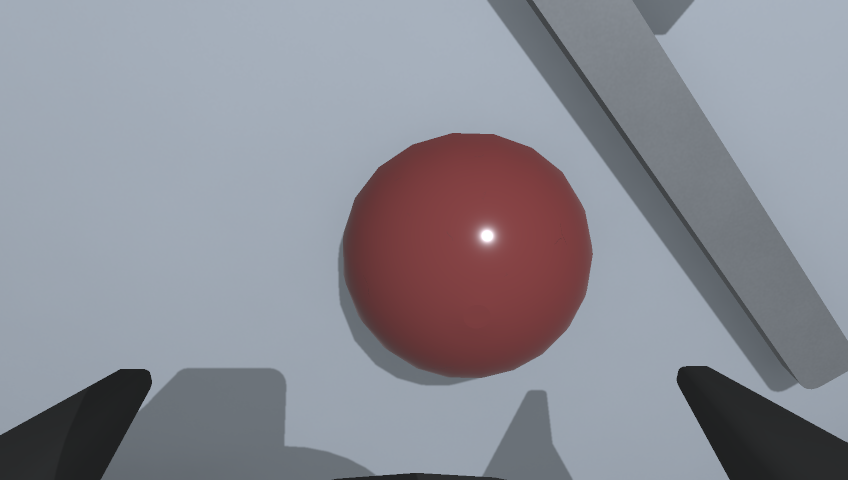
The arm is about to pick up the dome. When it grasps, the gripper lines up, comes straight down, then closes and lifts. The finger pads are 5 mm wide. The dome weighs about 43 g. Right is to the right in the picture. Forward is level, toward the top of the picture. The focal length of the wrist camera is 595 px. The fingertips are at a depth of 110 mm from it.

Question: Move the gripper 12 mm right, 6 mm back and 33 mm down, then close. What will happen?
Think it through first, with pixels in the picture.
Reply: Open fingertips: (264, 313) and (668, 311)
Their height above the table: 20 mm
Way in: clear.
The fingers overlap it by 12 mm from their tips.
They meet a corner or a slope.
That's too steep for friction to hold.
Answer: It slips out of the fingers as they lift.
